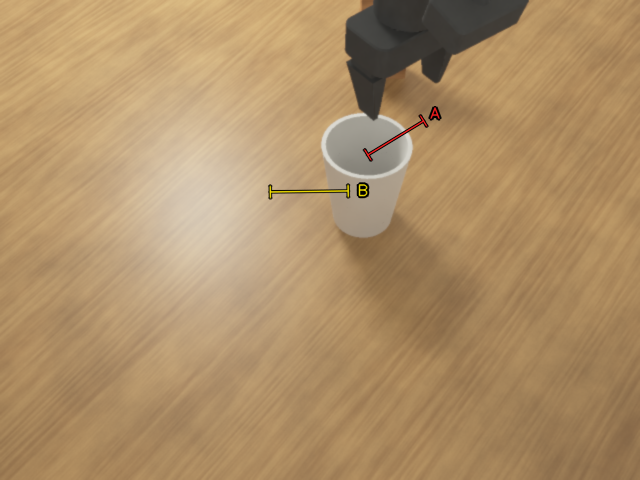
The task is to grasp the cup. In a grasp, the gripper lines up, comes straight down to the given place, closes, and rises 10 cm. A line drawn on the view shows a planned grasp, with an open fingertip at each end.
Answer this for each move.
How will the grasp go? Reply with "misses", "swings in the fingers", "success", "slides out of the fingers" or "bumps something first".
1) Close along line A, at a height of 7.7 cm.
success
